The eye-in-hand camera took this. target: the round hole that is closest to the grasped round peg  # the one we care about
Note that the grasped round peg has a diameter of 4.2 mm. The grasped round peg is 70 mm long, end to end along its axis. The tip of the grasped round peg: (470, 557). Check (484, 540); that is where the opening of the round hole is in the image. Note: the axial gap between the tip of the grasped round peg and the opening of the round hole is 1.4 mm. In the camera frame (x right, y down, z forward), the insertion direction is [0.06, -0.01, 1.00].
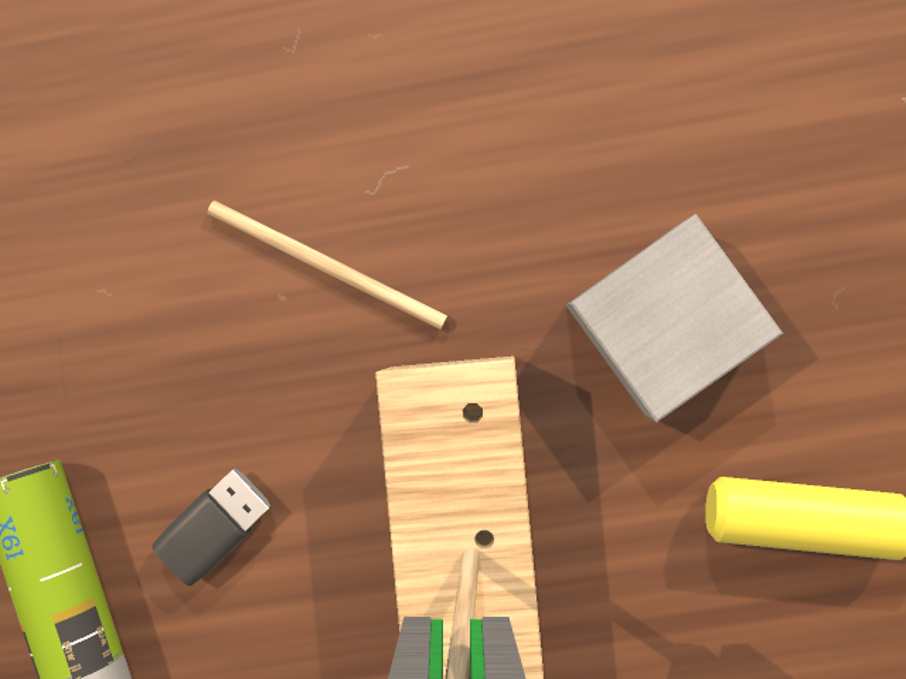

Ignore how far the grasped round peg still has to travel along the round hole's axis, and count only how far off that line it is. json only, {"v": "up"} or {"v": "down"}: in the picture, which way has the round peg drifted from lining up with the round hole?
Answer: {"v": "down"}
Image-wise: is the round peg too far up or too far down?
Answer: Too far down
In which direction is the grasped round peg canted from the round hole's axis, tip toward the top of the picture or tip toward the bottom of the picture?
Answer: Up
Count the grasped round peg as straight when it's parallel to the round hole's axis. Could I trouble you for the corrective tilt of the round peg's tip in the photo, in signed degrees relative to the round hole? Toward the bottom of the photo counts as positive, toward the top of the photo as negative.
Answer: +7°
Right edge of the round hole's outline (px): (494, 540)
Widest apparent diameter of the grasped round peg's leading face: 18 px
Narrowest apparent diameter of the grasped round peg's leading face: 17 px
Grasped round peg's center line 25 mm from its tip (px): (465, 600)
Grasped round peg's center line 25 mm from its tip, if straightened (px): (465, 587)
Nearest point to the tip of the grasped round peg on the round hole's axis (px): (484, 541)
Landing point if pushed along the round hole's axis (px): (470, 555)
